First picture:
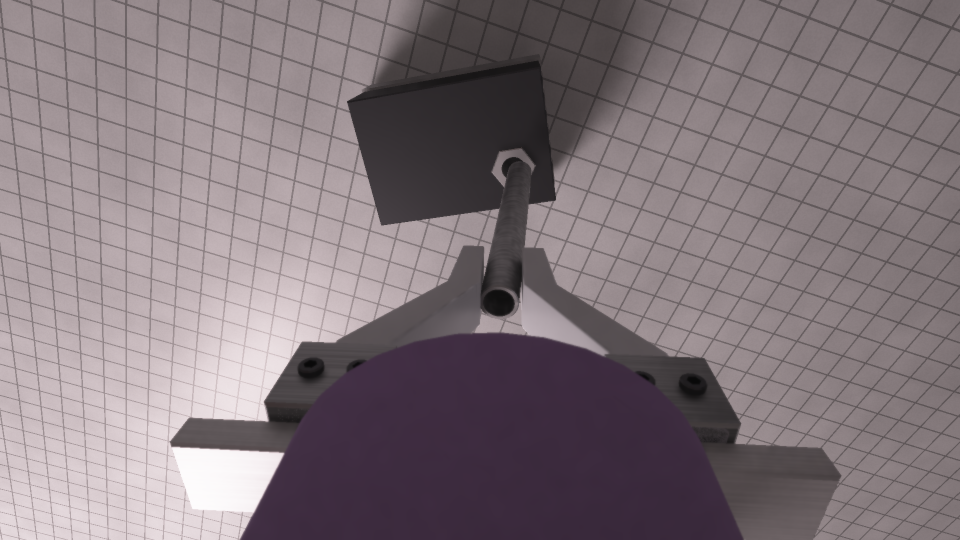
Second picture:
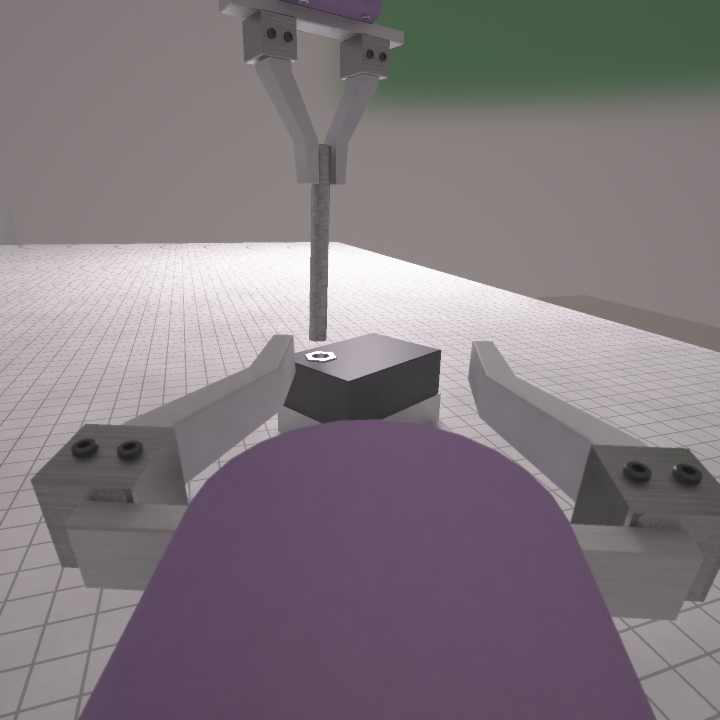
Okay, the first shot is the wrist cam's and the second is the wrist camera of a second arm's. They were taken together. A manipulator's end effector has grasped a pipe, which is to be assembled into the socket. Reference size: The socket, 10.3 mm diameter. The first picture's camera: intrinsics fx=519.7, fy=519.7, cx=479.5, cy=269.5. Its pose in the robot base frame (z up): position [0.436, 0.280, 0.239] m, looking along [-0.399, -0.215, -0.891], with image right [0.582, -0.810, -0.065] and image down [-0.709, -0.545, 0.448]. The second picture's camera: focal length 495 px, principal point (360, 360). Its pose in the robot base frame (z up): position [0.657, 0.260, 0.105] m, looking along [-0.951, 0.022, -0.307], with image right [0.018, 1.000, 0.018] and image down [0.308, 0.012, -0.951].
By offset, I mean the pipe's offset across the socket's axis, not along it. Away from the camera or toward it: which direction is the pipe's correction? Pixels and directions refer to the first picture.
Away from the camera.
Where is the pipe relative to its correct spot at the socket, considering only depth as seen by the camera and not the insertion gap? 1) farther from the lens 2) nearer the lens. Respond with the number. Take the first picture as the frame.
2
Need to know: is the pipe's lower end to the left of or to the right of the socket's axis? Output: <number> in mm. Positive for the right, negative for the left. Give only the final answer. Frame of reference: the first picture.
3
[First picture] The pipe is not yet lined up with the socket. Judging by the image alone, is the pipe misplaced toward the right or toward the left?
Toward the right
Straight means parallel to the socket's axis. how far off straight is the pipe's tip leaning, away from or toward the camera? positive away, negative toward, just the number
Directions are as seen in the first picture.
-2°
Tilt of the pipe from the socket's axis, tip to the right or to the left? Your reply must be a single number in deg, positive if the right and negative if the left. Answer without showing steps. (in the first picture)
3
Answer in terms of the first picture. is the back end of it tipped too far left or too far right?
left
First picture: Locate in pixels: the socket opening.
(513, 168)
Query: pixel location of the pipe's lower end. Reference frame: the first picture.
(519, 172)
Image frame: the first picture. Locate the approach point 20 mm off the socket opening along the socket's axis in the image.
(513, 182)
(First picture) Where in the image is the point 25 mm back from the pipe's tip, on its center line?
(516, 193)
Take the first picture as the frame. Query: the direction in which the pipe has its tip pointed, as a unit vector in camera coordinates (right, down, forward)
[0.12, -0.47, 0.87]
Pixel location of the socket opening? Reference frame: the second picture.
(320, 355)
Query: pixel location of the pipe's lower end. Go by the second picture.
(317, 339)
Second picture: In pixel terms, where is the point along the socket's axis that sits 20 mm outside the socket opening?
(320, 321)
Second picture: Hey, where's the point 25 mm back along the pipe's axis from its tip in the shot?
(318, 295)
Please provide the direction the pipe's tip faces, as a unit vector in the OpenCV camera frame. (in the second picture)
[-0.04, 0.97, 0.25]
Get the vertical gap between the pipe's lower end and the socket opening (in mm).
10
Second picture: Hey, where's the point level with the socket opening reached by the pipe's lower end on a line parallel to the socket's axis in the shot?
(317, 357)
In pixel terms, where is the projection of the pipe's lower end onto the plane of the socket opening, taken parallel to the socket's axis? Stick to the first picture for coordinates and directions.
(519, 165)
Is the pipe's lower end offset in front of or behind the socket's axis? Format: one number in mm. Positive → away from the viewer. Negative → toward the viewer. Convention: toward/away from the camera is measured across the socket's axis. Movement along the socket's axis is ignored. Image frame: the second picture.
-2
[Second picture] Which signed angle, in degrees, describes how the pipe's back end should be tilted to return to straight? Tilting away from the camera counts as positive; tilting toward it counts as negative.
-3°
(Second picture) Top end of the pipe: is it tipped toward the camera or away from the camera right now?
away
